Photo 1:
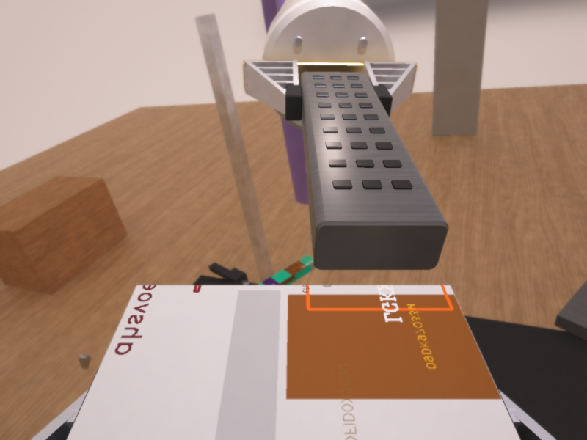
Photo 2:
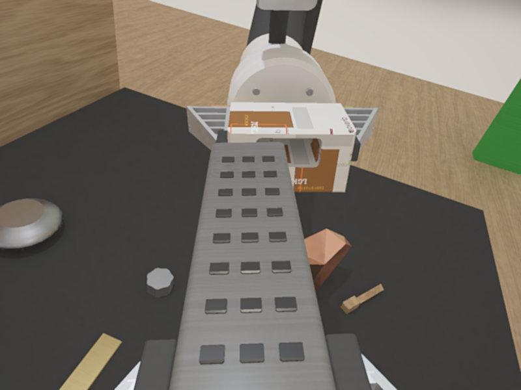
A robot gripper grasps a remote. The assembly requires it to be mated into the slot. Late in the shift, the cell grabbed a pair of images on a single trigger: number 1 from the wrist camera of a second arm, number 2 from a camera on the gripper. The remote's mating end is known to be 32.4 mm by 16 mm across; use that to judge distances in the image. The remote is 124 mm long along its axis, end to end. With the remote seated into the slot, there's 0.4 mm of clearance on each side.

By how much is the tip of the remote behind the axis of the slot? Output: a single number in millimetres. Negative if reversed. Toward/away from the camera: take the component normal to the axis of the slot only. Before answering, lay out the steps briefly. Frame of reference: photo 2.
Photo 2: tip at [248, 157], slot at [288, 153]
Photo 1: tip at [379, 248], slot at [299, 318]
Let g be the gap along the axis, d the offset away from photo 2's camera, and s the offset to the right in photo 2
s ≈ -19.4 mm
In photo 2 it looks -1.3 mm out along the axis: 0.48 g + 0.87 d + 0.1 s = -1.3
In photo 1 it looks 16.8 mm out along the axis: 0.76 g - 0.64 d + 0.08 s = 16.8
Solving: g = 16.9 mm, d = -8.6 mm
Answer: -8.6
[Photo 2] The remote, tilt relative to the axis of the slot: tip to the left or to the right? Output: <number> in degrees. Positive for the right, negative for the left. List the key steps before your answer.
Tip at [248, 157]
50 mm back along its center line: [249, 226]
If it were straight, that would be at [247, 229]
The difference has a component of 2.6 px to the right
At about 2.94 px/mm, that's 2.6 / 2.94 = 0.9 mm
Its tail end leans asin(0.9 / 50) = 1° that way, so its tip points to the left
Answer: -1
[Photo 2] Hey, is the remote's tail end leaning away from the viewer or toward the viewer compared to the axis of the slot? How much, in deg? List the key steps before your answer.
If it were straight, the remote would be seen about 29° from end-on
It's seen about 28° from end-on
Its tail end leans 29 - 28 = 1° toward the viewer, so its tip points away from the viewer
Answer: 1° toward
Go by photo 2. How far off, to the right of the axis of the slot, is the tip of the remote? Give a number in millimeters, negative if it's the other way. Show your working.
Tip at [248, 157], slot at [288, 153]
Gap along the axis ≈ 16.9 mm
Pushed straight in, it lands at [248, 141]
Its miss has a component of 38.6 px to the left
Scale that way ≈ 1.99 px/mm
Offset = 38.6 / 1.99 = 19.4 mm
Answer: -19.4
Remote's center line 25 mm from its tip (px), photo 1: [363, 194]
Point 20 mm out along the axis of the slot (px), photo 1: [298, 259]
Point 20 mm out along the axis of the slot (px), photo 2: [292, 173]
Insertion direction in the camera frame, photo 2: [-0.02, -0.57, 0.82]
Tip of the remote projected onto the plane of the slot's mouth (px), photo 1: [393, 298]
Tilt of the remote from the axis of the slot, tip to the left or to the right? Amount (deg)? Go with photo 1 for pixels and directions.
1° right
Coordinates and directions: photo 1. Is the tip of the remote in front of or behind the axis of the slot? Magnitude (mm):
2.9 mm in front
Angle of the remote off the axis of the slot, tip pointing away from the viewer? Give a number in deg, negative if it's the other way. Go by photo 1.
1
